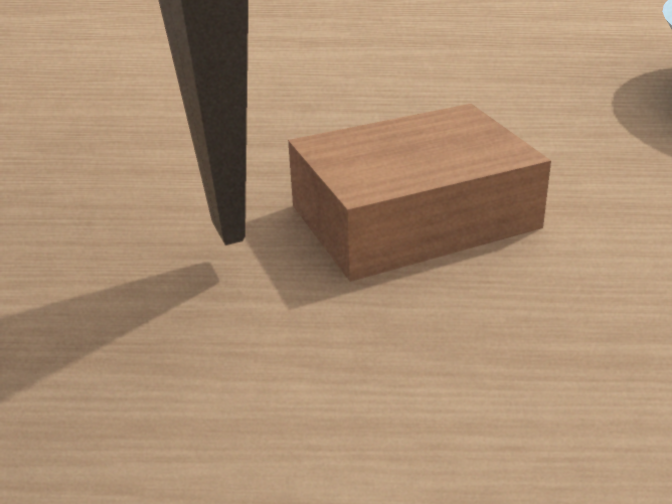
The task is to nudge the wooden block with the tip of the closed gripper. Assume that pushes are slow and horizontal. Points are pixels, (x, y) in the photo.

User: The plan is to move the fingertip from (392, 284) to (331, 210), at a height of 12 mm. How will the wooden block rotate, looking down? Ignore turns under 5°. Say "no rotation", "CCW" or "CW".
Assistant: CW
